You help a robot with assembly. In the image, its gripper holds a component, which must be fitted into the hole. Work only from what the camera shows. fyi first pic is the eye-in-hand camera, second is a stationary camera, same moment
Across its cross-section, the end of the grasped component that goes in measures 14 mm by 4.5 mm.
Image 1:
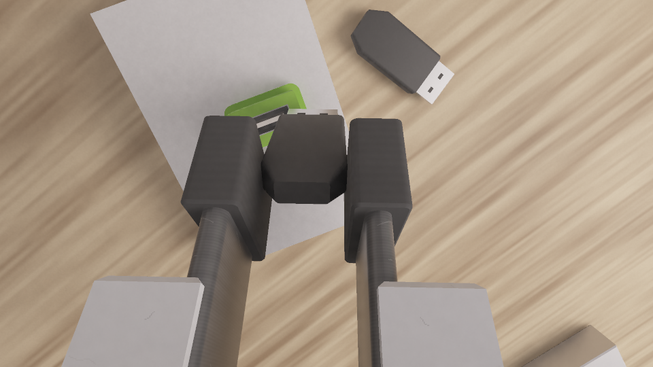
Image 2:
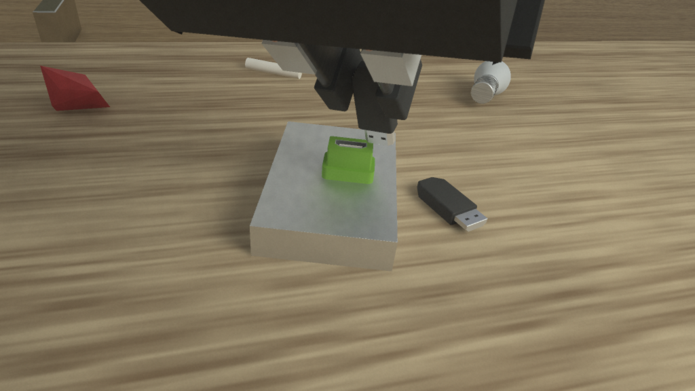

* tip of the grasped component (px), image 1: [313, 116]
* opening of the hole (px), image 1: [267, 122]
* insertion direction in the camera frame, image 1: [-0.12, -0.29, 0.95]
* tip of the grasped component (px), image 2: [379, 141]
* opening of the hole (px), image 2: [350, 144]
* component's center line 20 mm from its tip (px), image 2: [375, 107]
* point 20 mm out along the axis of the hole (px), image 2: [354, 106]
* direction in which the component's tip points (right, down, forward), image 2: [0.14, 0.68, 0.72]
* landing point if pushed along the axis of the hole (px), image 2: [378, 150]
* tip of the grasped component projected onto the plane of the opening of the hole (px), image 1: [312, 114]

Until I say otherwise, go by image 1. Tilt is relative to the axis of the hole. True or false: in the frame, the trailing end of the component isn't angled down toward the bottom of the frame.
False

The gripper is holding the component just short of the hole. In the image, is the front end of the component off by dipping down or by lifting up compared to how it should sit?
up

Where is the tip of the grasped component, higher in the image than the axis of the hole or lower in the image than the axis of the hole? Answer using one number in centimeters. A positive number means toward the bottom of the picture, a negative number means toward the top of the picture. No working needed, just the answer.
-0.21

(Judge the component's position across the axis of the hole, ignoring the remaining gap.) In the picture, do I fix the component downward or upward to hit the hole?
Fix it downward in the picture.

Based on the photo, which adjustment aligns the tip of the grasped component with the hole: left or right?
left

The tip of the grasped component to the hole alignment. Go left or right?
left

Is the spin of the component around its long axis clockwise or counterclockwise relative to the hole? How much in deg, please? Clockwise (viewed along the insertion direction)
clockwise, 20°

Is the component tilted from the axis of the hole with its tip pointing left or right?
right
